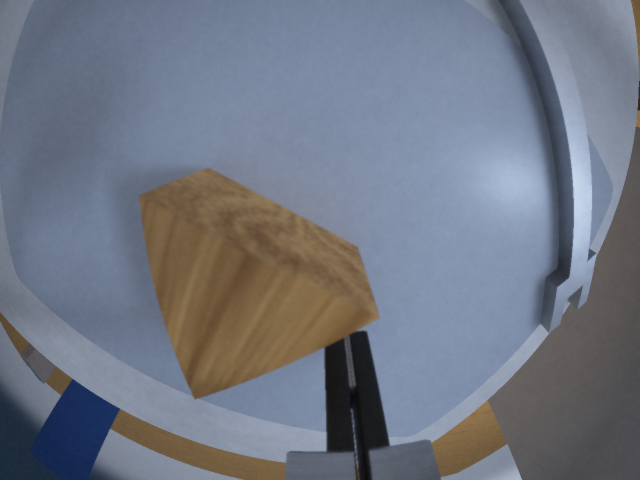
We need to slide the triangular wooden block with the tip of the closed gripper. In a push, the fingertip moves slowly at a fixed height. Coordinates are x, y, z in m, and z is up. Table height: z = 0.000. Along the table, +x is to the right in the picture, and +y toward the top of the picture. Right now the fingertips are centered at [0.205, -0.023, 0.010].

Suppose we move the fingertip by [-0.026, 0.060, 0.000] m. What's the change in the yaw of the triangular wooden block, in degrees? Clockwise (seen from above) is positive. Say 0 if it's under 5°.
-54
